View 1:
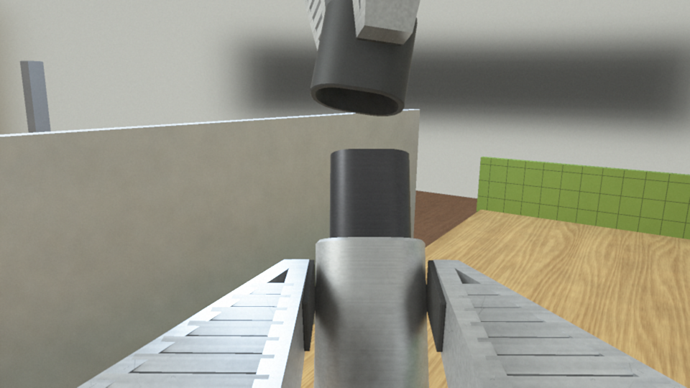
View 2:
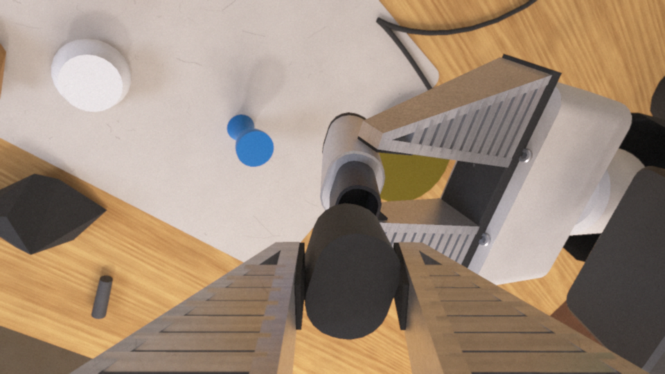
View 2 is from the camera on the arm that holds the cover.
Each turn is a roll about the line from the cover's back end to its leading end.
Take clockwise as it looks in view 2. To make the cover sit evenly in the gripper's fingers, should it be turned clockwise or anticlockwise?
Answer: anticlockwise

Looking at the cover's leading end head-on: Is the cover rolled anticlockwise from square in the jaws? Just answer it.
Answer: yes

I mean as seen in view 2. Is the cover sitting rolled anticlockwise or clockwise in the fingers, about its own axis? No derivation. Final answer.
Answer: clockwise
